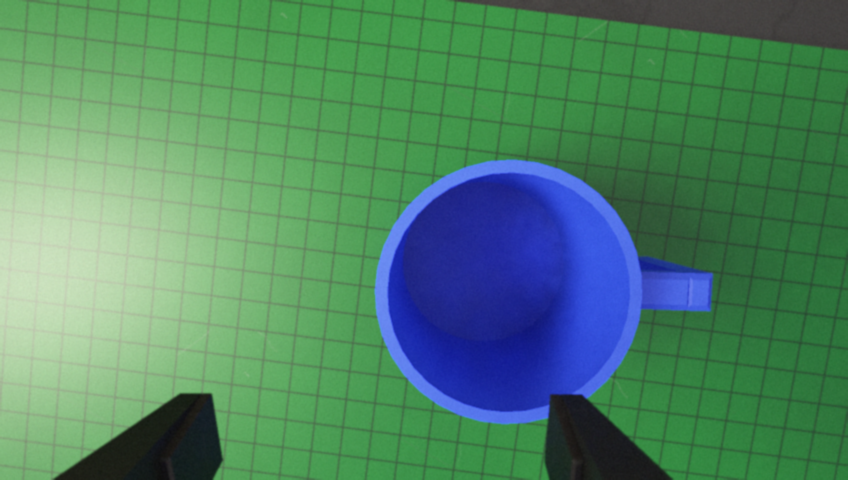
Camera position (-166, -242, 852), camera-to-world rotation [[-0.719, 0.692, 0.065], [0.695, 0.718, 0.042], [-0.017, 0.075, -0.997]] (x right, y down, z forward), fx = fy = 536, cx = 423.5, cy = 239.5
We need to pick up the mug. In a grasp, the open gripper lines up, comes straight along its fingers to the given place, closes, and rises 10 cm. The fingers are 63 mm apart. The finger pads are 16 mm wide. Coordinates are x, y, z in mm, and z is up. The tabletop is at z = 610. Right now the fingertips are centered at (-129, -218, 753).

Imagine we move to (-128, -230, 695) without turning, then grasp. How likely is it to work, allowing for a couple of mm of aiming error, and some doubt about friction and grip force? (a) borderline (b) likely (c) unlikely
a

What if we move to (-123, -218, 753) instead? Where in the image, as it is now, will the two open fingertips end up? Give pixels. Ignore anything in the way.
(197, 447) and (523, 448)

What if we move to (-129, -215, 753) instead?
(230, 438) and (557, 439)

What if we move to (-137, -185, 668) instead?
(395, 374) and (574, 375)

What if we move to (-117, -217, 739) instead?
(208, 438) and (496, 439)

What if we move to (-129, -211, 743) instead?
(260, 428) and (558, 429)

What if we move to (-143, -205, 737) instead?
(332, 394) and (617, 395)

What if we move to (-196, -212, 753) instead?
(491, 209) and (836, 208)

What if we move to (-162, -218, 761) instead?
(333, 317) and (698, 317)
